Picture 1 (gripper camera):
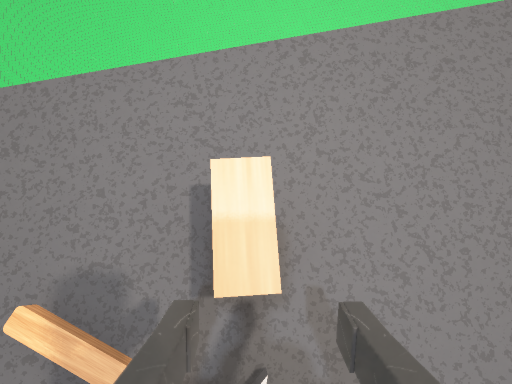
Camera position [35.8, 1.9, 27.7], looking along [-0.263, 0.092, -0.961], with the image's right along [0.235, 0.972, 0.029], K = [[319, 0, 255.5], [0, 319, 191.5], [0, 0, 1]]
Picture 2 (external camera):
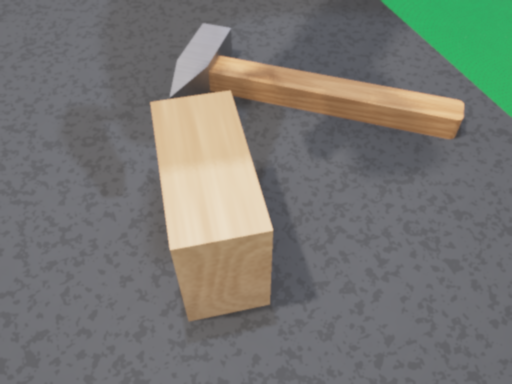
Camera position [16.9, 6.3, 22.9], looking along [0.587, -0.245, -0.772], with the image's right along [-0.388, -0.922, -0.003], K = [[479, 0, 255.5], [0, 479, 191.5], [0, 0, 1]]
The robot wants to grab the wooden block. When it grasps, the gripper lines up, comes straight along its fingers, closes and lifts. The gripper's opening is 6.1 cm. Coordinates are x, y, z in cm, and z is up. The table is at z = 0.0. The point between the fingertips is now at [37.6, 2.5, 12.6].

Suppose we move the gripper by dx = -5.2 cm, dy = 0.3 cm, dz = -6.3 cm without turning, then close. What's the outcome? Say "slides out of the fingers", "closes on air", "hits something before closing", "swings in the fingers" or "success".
success

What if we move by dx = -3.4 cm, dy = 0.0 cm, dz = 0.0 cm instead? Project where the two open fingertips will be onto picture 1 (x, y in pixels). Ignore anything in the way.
[185, 244] and [315, 246]

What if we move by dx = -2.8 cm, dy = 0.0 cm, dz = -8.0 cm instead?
[207, 266] and [294, 267]

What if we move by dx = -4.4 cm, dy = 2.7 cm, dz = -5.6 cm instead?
[239, 231] and [332, 232]
